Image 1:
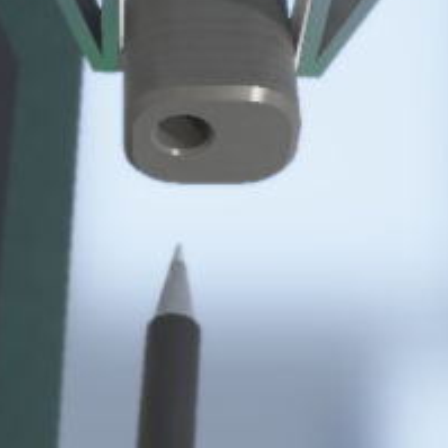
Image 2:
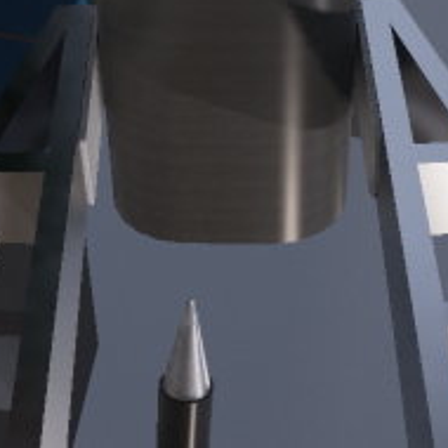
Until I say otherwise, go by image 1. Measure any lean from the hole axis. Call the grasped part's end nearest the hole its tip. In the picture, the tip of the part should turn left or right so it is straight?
left

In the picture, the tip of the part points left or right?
right

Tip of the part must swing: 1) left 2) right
1

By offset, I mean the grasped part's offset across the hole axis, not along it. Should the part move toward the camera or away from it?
toward

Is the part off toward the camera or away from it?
away

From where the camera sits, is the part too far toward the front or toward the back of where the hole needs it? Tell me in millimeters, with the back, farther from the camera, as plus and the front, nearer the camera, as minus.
+1.1 mm

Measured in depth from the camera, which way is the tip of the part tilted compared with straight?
Away from the camera

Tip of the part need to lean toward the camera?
Yes

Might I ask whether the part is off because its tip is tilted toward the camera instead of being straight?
No

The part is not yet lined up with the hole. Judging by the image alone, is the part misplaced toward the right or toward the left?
Toward the left

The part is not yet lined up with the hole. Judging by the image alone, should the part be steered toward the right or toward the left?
Toward the right
